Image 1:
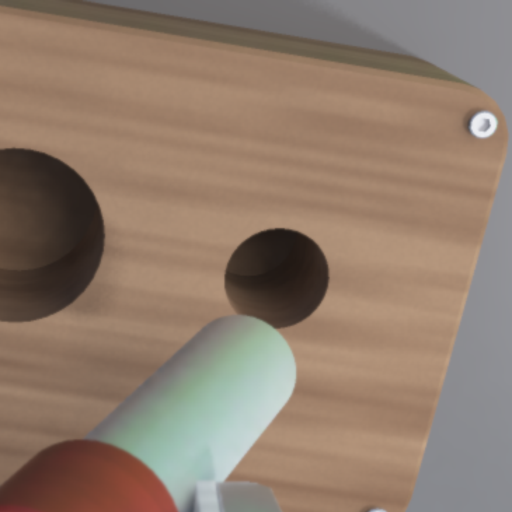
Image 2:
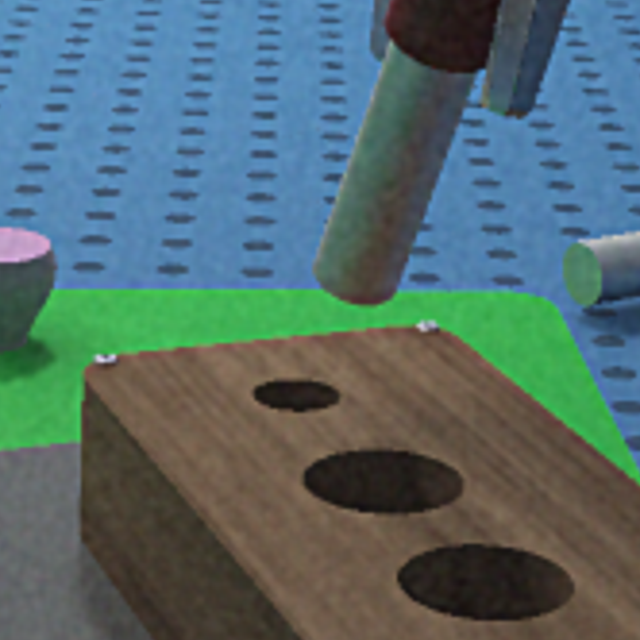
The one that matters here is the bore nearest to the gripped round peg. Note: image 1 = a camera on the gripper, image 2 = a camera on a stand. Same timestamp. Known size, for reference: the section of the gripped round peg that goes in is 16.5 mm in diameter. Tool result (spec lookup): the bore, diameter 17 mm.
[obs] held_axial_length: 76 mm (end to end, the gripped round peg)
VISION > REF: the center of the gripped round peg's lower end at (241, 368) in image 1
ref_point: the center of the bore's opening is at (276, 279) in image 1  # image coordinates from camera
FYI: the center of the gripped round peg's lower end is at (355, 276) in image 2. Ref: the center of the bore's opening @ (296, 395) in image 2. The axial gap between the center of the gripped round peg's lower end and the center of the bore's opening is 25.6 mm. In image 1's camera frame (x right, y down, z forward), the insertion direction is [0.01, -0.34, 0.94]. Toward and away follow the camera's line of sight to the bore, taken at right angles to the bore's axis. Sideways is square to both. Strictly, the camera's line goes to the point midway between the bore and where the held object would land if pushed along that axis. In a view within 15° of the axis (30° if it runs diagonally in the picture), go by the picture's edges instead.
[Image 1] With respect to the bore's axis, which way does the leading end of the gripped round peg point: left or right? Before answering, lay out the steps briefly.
Leading end at (241, 368)
50 mm back along its center line: (116, 502)
If it were straight, that would be at (297, 511)
The difference has a component of 160.5 px left
At about 8.56 px/mm, that's 160.5 / 8.56 = 18.8 mm
Its back end leans asin(18.8 / 50) = 22° that way, so its leading end points right
Answer: Right
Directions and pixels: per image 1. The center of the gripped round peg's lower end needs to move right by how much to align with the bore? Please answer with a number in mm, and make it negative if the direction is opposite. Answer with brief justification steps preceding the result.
Leading end at (241, 368), bore at (276, 279)
Gap along the axis ≈ 25.6 mm
Pushed straight in, it lands at (221, 316)
Its miss has a component of 66.4 px left
Scale that way ≈ 6.21 px/mm
Offset = 66.4 / 6.21 = 10.7 mm
Answer: 10.7
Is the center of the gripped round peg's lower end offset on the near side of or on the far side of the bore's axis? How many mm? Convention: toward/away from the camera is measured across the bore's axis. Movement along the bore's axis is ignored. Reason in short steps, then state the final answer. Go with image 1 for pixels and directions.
Image 1: leading end at (241, 368), bore at (276, 279)
Image 2: leading end at (355, 276), bore at (296, 395)
Let g be the gap along the axis, d the offset away from image 1's camera, and s the offset to the right in image 1
s ≈ -10.7 mm
In image 1 it looks 9.0 mm out along the axis: 0.31 g + 0.95 d + 0.07 s = 9.0
In image 2 it looks 22.3 mm out along the axis: 0.93 g + 0.31 d + 0.19 s = 22.3
Solving: g = 25.5 mm, d = 1.9 mm
Answer: Far side, 1.9 mm
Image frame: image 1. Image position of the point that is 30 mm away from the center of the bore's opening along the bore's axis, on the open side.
(308, 336)
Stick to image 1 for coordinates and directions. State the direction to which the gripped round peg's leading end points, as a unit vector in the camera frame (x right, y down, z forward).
[0.42, -0.32, 0.85]
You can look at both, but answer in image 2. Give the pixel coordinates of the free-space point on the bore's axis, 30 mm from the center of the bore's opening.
(302, 245)
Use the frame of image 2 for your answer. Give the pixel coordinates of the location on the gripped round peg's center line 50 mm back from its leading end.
(430, 66)
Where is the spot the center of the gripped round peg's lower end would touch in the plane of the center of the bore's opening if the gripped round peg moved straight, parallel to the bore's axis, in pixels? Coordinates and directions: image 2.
(349, 405)
